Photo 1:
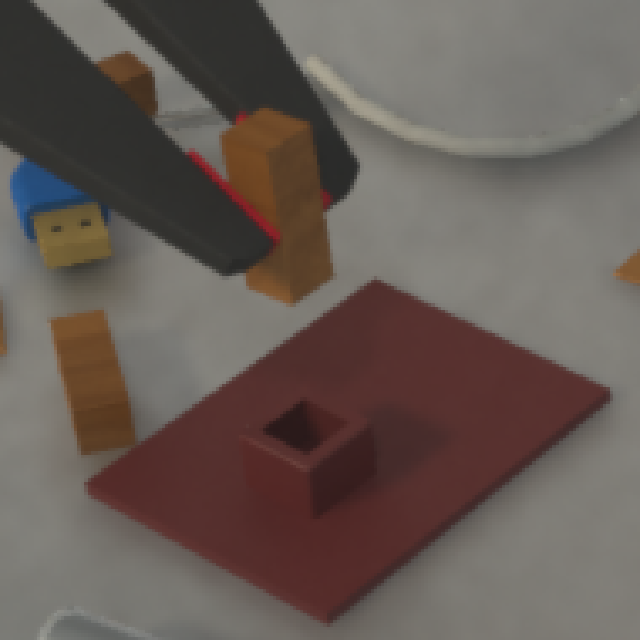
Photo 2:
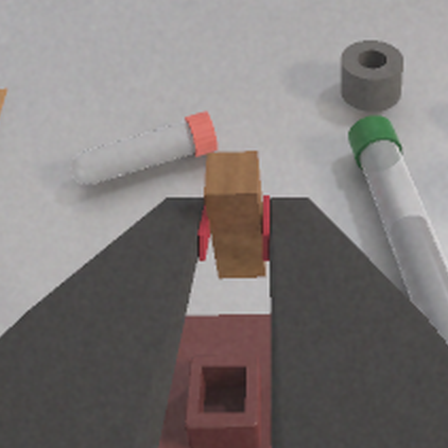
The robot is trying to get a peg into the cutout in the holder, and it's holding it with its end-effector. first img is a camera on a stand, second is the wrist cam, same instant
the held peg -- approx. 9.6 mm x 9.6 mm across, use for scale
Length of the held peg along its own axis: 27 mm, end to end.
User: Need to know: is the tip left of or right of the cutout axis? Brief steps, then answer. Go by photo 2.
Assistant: Tip at (242, 256), cutout at (222, 388)
Gap along the axis ≈ 36.5 mm
Pushed straight in, it lands at (253, 354)
Its miss has a component of 34.6 px right
Scale that way ≈ 4.39 px/mm
Offset = 34.6 / 4.39 = 7.9 mm
Final answer: right

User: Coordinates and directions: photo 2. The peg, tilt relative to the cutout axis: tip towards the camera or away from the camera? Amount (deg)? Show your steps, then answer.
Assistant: Tip at (242, 256)
20 mm back along its center line: (234, 196)
If it were straight, that would be at (235, 190)
The difference has a component of 5.3 px towards the camera
At about 4.12 px/mm, that's 5.3 / 4.12 = 1.3 mm
Its back end leans asin(1.3 / 20) = 4° that way, so its tip points away from the camera
Final answer: away, 4 deg

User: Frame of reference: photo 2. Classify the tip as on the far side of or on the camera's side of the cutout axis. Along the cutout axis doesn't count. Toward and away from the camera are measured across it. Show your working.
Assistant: Photo 2: tip at (242, 256), cutout at (222, 388)
Photo 1: tip at (290, 282), cutout at (305, 426)
Let g be the gap along the axis, d the offset away from photo 2's camera, and s the offset to the right in photo 2
s ≈ 7.9 mm
In photo 2 it looks 22.7 mm out along the axis: 0.47 g + 0.88 d - 0.04 s = 22.7
In photo 1 it looks 22.2 mm out along the axis: 0.78 g - 0.38 d - 0.49 s = 22.2
Solving: g = 36.6 mm, d = 6.6 mm
Final answer: far side

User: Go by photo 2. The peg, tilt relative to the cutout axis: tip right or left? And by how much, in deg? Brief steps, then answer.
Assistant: Tip at (242, 256)
20 mm back along its center line: (234, 196)
If it were straight, that would be at (235, 190)
The difference has a component of 1.9 px left
At about 5.3 px/mm, that's 1.9 / 5.3 = 0.4 mm
Its back end leans asin(0.4 / 20) = 1° that way, so its tip points right
Final answer: right, 1 deg

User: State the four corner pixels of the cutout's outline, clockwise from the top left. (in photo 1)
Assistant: (259, 430), (303, 398), (350, 422), (306, 454)

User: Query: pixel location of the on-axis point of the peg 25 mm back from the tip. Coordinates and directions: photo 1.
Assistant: (267, 141)

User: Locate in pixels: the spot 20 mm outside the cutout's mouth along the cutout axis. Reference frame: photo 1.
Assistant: (293, 328)

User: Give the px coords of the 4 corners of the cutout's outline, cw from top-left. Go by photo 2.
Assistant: (201, 366), (246, 365), (245, 412), (197, 413)

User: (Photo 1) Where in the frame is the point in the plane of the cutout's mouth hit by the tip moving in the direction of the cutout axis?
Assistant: (312, 465)

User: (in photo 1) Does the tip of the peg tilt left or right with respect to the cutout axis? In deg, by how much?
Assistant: right, 2 deg
